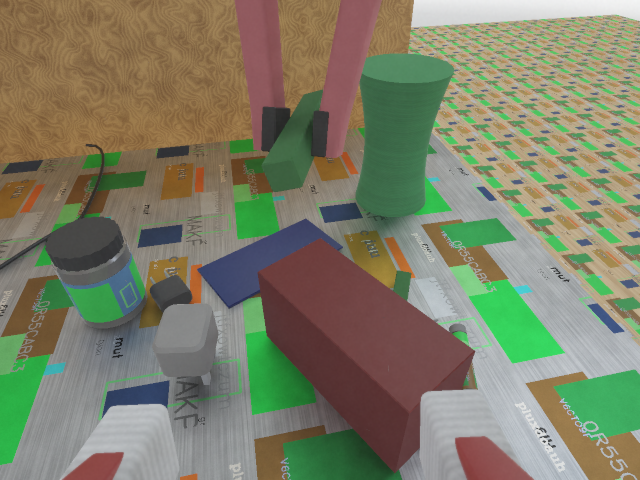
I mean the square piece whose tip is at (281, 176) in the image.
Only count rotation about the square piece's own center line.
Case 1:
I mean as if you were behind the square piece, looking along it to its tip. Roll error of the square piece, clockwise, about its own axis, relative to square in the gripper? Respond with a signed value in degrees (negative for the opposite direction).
17

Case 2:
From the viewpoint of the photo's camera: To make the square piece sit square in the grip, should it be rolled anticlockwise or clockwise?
clockwise

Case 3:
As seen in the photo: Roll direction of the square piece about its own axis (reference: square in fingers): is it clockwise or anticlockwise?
anticlockwise

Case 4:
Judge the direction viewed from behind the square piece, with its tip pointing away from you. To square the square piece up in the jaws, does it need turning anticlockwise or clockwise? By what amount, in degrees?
17° anticlockwise
